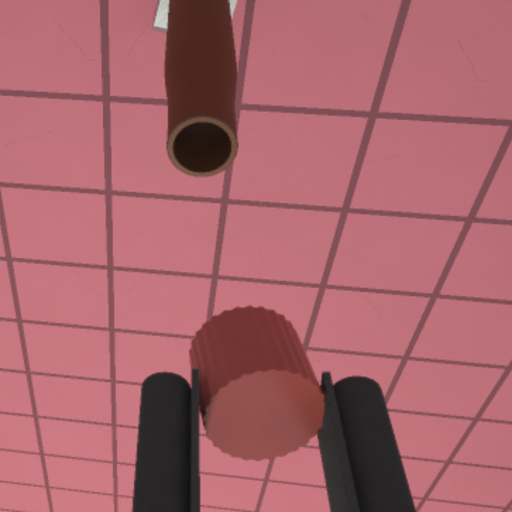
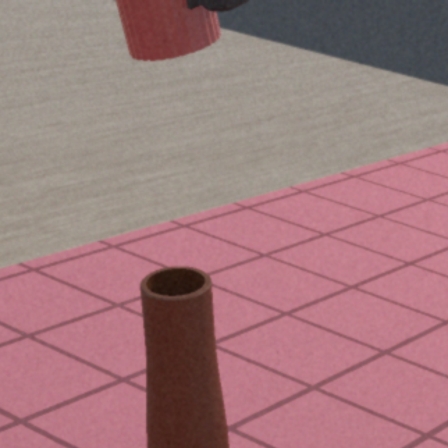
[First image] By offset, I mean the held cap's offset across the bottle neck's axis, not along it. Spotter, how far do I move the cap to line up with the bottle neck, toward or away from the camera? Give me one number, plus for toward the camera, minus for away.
+16.5 mm

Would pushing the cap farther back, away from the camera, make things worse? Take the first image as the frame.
Yes

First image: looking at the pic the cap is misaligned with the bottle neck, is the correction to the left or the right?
to the left

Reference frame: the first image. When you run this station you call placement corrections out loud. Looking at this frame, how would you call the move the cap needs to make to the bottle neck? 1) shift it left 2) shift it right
1

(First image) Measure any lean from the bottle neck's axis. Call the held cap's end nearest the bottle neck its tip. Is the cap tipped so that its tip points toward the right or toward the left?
Its tip points toward the left.

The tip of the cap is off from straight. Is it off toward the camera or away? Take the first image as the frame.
away

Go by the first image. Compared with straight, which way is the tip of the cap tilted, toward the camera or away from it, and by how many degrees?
Away from the camera, 4°
